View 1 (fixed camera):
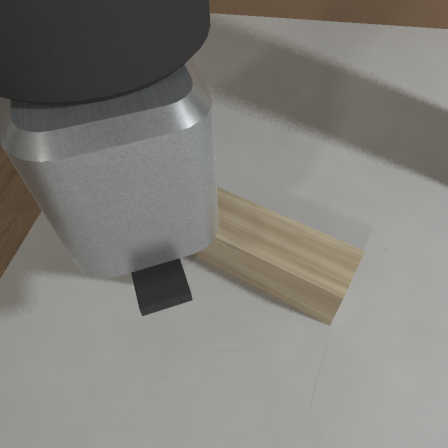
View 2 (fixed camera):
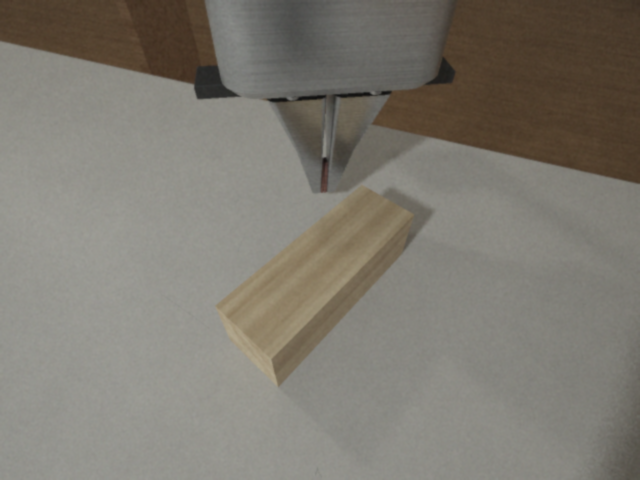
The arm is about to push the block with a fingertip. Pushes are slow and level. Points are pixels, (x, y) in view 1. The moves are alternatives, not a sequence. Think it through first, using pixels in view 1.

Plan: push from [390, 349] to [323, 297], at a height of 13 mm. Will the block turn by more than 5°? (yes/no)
Center of mass: [267, 251]
The line of the push goes through the center of mass.
That leaves almost no lever to turn it.
Answer: no

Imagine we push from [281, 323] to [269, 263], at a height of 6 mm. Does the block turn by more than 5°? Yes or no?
Center of mass: [267, 251]
Looking along the push, its line passes 1 mm right of the center of mass.
The fingertip meets that side 37° from head-on, so it slides along it, and the force ends up right of the center of mass.
That turns it counterclockwise.
Answer: Yes

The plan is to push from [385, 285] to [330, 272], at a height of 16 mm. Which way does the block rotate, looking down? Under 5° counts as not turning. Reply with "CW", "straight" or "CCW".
Center of mass: [267, 251]
Looking along the push, its line passes 4 mm left of the center of mass.
That leaves almost no lever to turn it.
Answer: straight

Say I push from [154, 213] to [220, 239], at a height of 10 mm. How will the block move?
Center of mass: [267, 251]
The line of the push goes through the center of mass.
That leaves almost no lever to turn it.
Answer: It slides along with almost no turn.

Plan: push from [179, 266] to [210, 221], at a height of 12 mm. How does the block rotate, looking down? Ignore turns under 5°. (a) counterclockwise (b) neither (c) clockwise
Center of mass: [267, 251]
Looking along the push, its line passes 42 mm left of the center of mass.
Pushing on the left turns it clockwise.
Answer: c
